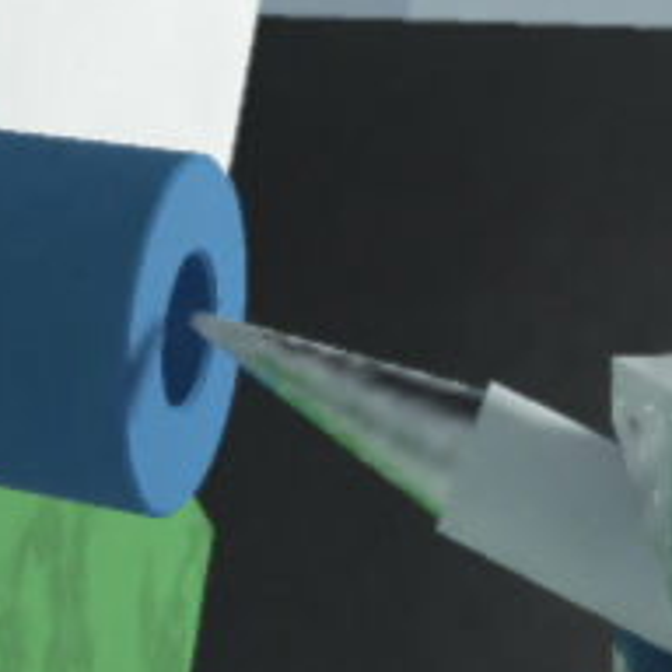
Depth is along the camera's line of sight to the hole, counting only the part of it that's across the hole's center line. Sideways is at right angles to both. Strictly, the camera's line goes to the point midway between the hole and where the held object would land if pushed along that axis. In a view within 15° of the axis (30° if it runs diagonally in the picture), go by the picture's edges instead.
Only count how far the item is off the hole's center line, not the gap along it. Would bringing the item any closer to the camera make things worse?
Yes
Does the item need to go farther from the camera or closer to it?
Farther from the camera, by 5.2 mm.
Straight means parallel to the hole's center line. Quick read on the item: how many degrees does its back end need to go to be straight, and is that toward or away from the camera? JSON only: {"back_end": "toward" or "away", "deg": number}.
{"back_end": "toward", "deg": 10}
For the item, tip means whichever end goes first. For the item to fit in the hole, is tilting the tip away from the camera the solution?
Yes
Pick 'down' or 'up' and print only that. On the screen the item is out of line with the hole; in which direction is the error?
up
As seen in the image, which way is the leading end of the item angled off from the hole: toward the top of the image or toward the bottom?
top
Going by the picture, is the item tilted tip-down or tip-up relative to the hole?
tip-up
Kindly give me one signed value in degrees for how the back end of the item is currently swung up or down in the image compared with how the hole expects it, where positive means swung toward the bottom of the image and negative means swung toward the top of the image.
+17°
